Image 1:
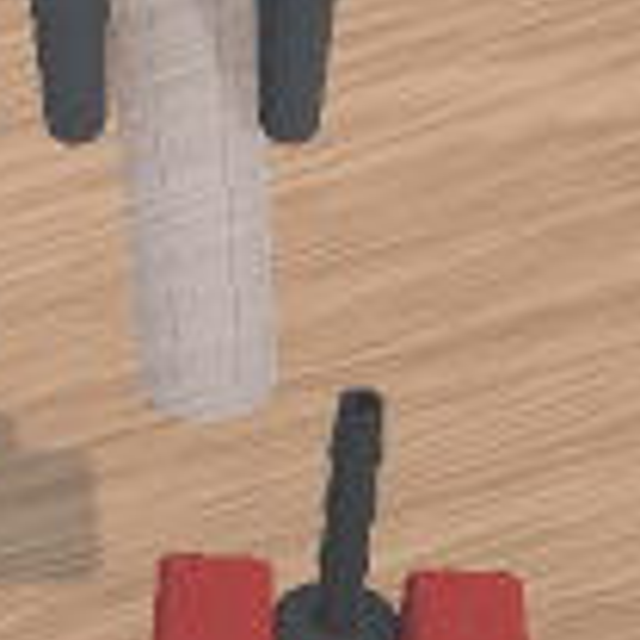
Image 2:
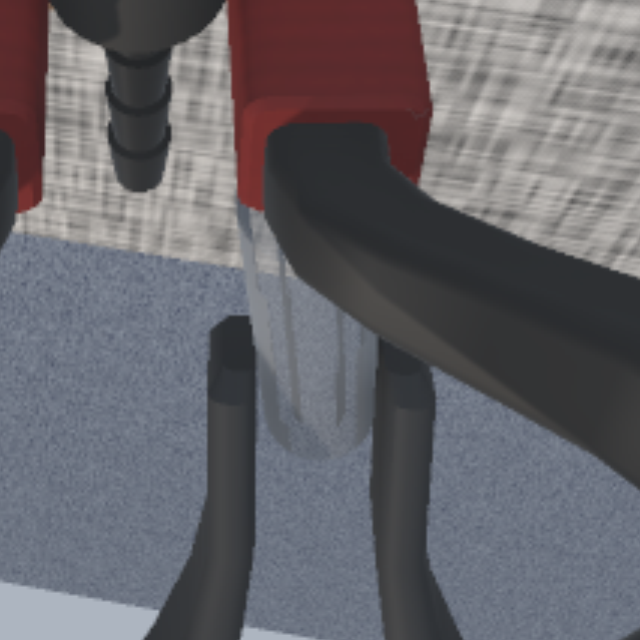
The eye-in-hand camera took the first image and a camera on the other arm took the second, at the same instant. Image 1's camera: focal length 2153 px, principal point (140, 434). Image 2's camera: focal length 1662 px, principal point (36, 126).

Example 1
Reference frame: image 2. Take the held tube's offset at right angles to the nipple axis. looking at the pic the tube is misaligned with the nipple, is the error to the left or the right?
to the right
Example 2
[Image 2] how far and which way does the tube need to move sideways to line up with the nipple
11.5 mm left
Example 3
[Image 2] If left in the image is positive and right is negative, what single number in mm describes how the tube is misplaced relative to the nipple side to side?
-11.5 mm
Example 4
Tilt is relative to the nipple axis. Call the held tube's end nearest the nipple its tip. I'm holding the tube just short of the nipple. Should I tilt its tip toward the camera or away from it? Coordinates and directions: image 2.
Away from the camera.
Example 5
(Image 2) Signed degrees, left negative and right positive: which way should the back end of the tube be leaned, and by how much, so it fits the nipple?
-6°
